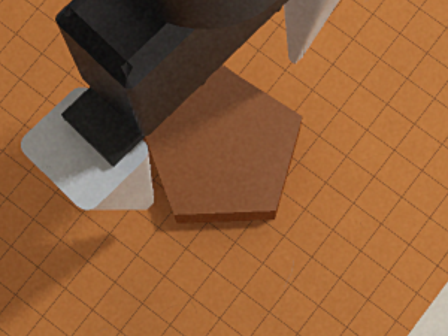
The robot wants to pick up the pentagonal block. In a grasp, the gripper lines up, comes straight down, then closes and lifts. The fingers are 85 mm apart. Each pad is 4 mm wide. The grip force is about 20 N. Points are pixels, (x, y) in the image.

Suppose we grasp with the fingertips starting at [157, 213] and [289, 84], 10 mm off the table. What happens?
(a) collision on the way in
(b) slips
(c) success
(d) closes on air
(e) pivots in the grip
c
